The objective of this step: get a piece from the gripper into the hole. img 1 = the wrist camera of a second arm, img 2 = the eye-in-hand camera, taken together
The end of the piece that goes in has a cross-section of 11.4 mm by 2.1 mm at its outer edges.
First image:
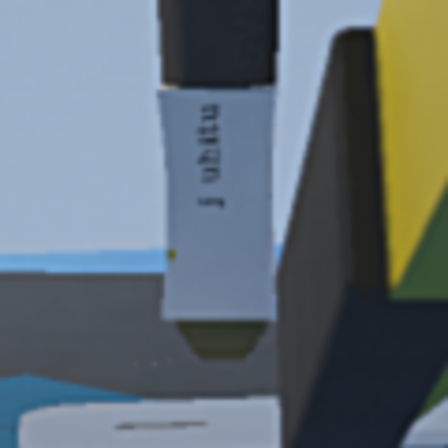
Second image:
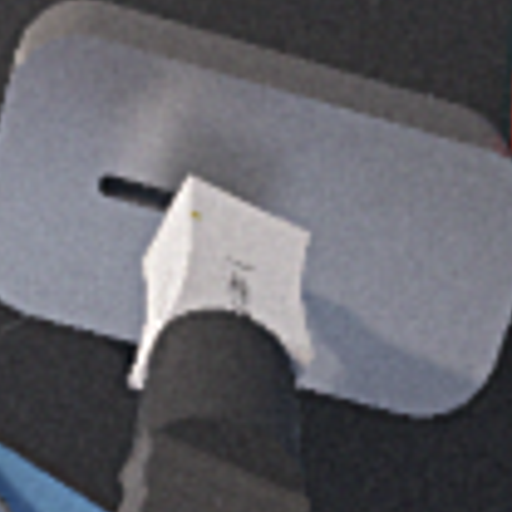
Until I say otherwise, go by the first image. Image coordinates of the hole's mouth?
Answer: (161, 425)
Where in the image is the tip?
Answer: (222, 358)
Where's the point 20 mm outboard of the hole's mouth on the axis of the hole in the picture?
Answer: (158, 266)
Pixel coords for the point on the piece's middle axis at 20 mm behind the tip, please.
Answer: (220, 202)
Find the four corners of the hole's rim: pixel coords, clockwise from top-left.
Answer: (114, 424), (206, 421), (209, 425), (115, 429)
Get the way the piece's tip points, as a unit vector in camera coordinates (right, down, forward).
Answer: [0.03, 0.95, 0.31]
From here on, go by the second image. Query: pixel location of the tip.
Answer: (227, 222)
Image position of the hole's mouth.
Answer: (150, 197)
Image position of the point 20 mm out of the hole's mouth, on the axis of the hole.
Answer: (151, 247)
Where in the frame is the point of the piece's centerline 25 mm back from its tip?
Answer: (223, 323)
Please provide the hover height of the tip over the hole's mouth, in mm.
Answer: 8
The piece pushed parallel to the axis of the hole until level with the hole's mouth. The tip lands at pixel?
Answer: (224, 202)
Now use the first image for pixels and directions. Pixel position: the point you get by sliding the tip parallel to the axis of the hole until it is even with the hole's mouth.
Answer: (223, 420)
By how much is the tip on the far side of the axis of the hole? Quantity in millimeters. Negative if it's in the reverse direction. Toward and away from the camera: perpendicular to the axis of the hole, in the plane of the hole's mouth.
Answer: 2
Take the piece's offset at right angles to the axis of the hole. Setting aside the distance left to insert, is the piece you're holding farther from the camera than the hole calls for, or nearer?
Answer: Farther
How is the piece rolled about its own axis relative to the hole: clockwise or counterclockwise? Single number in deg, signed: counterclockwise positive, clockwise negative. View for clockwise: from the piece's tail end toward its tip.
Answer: -11
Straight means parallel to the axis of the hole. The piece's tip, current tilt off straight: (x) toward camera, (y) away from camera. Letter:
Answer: y
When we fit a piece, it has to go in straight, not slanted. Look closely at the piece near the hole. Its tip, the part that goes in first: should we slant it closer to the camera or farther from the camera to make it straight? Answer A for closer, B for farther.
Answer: A
